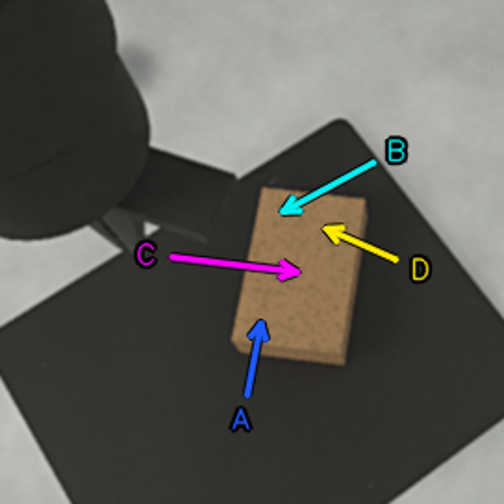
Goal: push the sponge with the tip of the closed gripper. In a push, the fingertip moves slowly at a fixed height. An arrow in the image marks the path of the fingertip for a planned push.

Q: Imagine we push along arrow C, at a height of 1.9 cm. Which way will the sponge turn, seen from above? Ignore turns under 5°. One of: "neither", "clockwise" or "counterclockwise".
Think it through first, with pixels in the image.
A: The push goes from (172, 257) to (296, 271).
In the image, it goes mostly right.
The center of mass is at (302, 275).
The push's line passes through the center of mass.
Pushing right, through the center of mass, slides it with almost no turn.
Answer: neither
